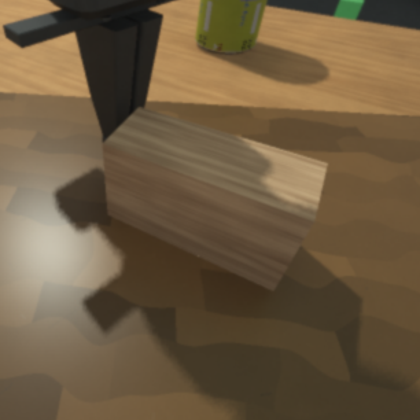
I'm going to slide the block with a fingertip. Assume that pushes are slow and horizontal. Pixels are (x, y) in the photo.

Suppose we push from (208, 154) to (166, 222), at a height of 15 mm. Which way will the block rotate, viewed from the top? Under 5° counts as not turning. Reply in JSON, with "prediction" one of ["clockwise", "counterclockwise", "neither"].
{"prediction": "counterclockwise"}
